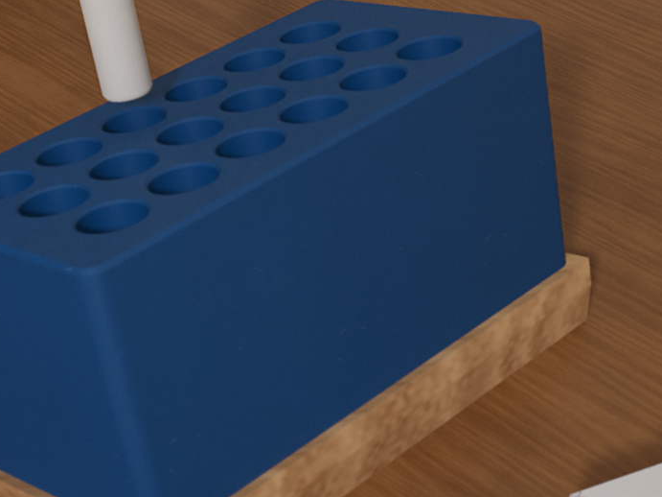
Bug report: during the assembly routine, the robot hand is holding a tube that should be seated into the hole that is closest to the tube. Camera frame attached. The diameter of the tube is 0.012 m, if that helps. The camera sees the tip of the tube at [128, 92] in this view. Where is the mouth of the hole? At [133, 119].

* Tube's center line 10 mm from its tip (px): [118, 52]
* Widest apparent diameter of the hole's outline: 66 px
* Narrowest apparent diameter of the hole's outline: 22 px
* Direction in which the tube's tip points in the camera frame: [0.19, 0.86, 0.47]
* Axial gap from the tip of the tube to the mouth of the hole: 6.3 mm
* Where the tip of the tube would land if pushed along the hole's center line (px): [134, 117]
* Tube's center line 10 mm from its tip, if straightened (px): [118, 52]

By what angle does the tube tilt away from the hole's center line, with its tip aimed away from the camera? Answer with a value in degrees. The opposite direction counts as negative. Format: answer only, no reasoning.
0

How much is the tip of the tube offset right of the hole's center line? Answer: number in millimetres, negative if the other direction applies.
0.2

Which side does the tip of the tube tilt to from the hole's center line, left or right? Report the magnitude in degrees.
0°
